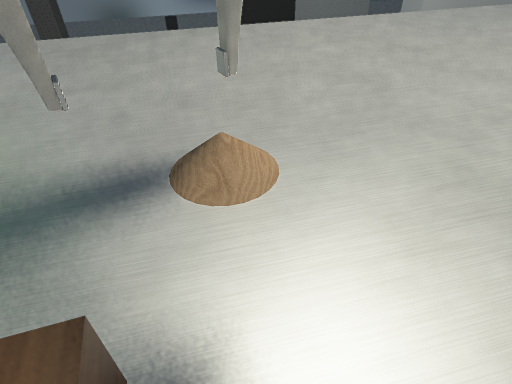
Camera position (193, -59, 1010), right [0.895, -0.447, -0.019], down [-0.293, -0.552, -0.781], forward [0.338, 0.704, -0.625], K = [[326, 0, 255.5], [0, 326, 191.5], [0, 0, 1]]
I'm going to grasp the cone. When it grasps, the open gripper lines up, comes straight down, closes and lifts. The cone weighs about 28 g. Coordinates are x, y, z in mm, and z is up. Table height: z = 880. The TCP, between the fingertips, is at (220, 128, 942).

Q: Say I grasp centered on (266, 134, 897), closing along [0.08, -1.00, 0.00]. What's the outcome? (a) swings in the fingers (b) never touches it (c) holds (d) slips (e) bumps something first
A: d
